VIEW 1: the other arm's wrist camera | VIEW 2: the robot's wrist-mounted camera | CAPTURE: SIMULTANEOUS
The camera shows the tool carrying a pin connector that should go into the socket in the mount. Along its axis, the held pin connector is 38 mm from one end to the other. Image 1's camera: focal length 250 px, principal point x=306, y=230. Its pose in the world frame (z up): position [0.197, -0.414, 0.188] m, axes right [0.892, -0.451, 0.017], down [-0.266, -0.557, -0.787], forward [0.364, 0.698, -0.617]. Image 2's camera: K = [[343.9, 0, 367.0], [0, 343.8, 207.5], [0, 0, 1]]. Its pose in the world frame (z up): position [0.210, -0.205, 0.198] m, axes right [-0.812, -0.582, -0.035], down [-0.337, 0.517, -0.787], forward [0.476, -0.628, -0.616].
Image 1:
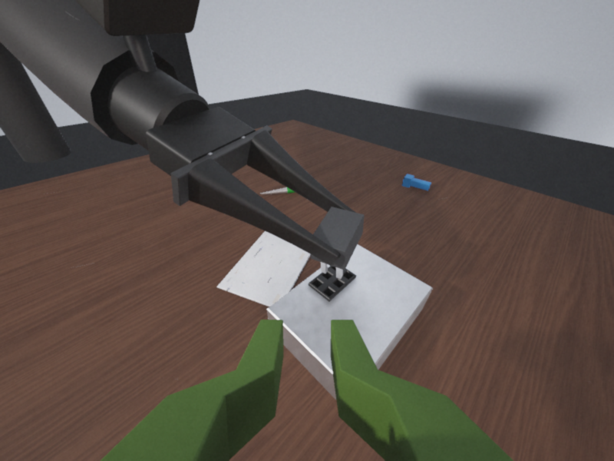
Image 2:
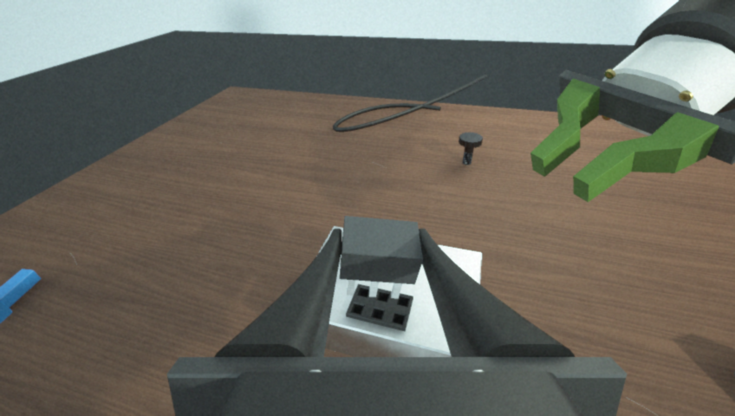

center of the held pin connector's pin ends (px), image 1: x=337, y=262
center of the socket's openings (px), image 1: x=332, y=278
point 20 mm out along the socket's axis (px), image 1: x=335, y=261
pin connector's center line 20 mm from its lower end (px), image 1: x=337, y=244
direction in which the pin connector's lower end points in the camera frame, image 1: [0.09, 0.71, 0.70]
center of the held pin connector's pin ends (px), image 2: x=372, y=284
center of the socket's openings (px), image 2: x=380, y=304
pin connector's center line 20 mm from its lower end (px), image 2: x=377, y=260
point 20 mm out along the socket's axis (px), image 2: x=379, y=281
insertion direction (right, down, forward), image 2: [0.03, 0.79, 0.62]
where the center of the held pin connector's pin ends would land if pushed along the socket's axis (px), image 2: x=373, y=302
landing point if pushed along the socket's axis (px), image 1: x=336, y=275
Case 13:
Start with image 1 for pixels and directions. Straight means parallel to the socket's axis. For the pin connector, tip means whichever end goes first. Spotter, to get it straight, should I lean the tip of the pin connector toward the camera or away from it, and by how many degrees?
Toward the camera, 7°
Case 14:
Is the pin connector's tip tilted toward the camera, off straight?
No.
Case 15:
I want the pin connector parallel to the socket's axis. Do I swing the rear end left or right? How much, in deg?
5° right
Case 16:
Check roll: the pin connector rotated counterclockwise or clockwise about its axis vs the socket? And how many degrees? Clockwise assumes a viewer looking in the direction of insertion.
17° counterclockwise
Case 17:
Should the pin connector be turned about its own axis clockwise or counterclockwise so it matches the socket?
clockwise
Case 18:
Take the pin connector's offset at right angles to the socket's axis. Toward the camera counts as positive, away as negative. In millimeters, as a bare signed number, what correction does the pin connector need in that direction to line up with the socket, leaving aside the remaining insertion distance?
3.6
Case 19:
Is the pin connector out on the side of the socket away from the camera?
Yes
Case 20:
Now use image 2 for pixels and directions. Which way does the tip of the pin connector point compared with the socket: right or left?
Left
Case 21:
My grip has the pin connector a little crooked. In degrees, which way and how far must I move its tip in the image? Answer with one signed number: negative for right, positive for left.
-9°
